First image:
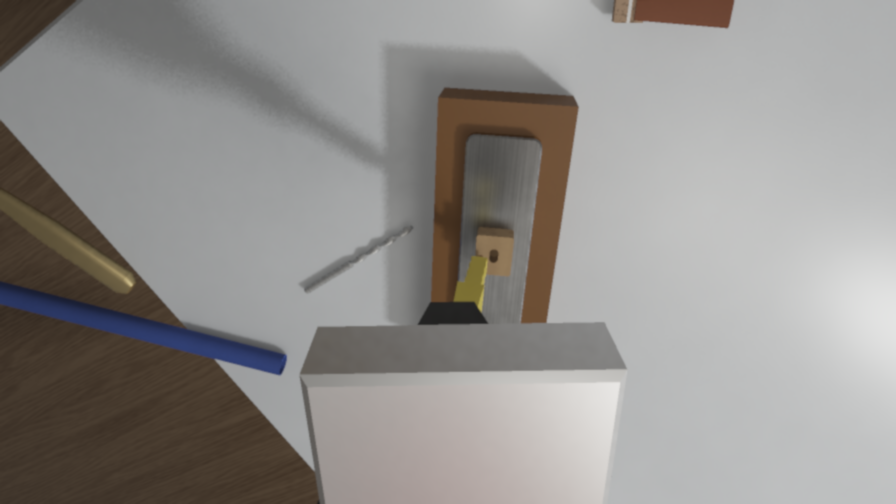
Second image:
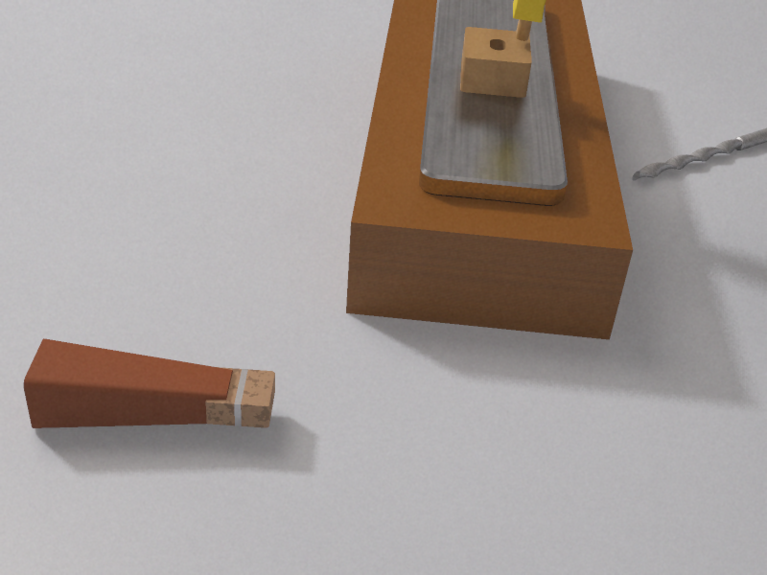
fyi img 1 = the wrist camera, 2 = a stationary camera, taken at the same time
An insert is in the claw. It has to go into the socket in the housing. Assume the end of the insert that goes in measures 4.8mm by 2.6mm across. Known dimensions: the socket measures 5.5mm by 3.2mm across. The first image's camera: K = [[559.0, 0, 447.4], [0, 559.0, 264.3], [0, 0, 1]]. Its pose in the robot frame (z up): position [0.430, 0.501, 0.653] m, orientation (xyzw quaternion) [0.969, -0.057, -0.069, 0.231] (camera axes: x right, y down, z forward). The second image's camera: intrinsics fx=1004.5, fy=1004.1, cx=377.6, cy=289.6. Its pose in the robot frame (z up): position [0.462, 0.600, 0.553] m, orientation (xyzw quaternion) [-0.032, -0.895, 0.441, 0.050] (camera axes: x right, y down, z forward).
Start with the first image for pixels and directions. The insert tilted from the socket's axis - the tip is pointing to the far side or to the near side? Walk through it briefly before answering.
Tip at [480, 260]
30 mm back along its center line: [469, 299]
If it were straight, that would be at [474, 303]
The difference has a component of 2.9 px to the near side
At about 2.72 px/mm, that's 2.9 / 2.72 = 1.1 mm
Its tail end leans asin(1.1 / 30) = 2° that way, so its tip points to the far side
Answer: Far side

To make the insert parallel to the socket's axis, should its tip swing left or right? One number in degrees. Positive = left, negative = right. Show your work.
Tip at [480, 260]
30 mm back along its center line: [469, 299]
If it were straight, that would be at [474, 303]
The difference has a component of 5.2 px left
At about 3.18 px/mm, that's 5.2 / 3.18 = 1.6 mm
Its tail end leans asin(1.6 / 30) = 3° that way, so its tip points right
Answer: +3

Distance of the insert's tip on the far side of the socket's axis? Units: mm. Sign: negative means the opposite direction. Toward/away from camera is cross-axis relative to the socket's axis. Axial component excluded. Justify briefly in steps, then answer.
The first image: tip at [480, 260], socket at [493, 256]
The second image: tip at [522, 35], socket at [497, 44]
Let g be the gap along the axis, d the offset away from the first image's camera, and s the offset to the right in the first image
s ≈ -4.7 mm
In the first image it looks 2.0 mm out along the axis: 0.44 g + 0.9 d + 0.02 s = 2.0
In the second image it looks 2.3 mm out along the axis: 0.92 g + 0.39 d - 0.02 s = 2.3
Solving: g = 1.8 mm, d = 1.5 mm
Answer: +1.5

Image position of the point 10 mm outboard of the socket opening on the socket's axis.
[492, 268]

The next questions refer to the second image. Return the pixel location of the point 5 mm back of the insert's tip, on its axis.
[527, 12]

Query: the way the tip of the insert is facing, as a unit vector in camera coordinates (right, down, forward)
[-0.11, 0.77, 0.63]

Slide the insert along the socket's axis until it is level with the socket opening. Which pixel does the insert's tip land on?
[520, 44]

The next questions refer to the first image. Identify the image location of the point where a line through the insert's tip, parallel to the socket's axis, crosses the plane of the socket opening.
[480, 258]

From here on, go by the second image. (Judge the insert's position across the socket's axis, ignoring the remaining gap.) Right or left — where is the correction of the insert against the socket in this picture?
Left
